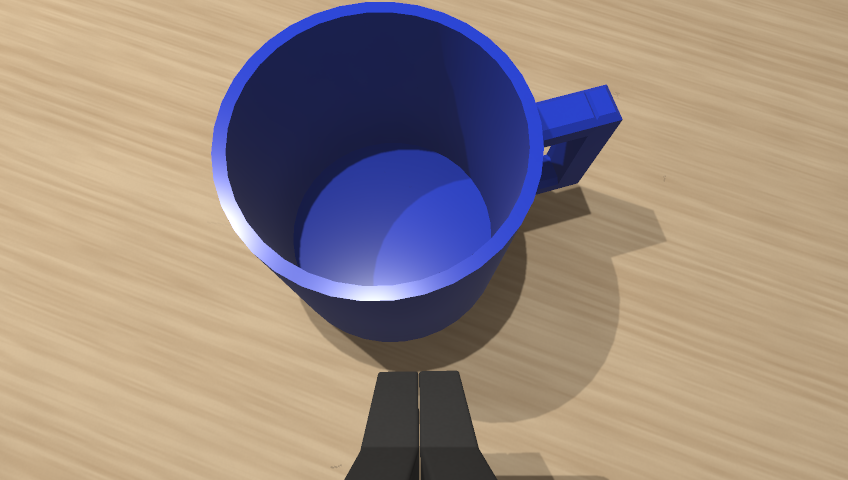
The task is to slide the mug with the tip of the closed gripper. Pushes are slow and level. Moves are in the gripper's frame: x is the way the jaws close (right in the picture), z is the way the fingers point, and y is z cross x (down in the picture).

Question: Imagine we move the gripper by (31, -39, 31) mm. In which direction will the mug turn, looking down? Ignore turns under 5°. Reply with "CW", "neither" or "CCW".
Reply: CCW

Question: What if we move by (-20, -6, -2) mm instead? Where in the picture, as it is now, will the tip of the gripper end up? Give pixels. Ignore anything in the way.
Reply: (336, 384)

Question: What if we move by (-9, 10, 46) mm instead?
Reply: (392, 336)

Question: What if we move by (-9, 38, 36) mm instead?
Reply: (392, 423)
